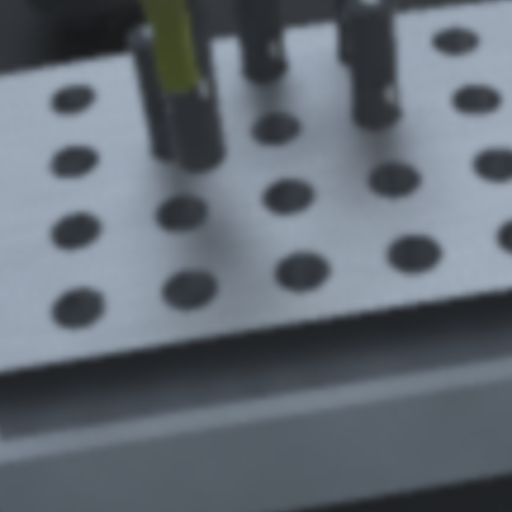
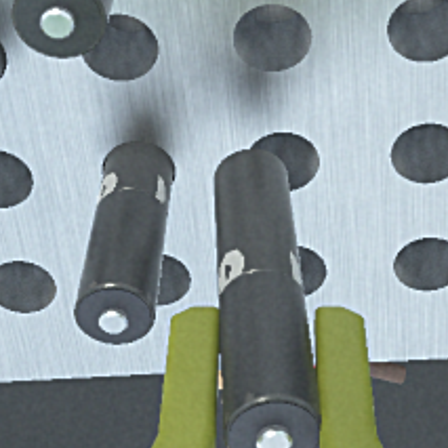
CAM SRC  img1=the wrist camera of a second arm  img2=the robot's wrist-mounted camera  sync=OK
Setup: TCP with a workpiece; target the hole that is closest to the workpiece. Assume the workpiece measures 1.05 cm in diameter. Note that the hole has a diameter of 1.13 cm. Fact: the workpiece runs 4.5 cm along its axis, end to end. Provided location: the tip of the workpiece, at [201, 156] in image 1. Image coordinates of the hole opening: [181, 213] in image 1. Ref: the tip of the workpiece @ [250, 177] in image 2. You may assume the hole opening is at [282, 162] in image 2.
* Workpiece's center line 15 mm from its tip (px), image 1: [192, 102]
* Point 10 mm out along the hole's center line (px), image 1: [174, 177]
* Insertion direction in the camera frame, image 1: [0.01, 0.66, 0.75]
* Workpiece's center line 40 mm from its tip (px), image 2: [271, 404]
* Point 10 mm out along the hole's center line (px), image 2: [283, 205]
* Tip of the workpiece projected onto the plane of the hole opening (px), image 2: [251, 132]
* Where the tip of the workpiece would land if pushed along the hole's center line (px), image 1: [208, 195]
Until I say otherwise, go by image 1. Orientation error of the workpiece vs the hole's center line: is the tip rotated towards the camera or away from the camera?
Away
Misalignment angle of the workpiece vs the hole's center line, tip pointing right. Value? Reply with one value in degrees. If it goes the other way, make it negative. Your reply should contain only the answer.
-0.6
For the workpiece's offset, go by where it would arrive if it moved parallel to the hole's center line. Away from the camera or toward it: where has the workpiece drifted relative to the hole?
Away from it
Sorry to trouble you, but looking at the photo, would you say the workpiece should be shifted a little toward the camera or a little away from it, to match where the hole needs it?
toward
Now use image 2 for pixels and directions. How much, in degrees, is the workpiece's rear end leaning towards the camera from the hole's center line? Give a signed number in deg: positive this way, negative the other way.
1.1
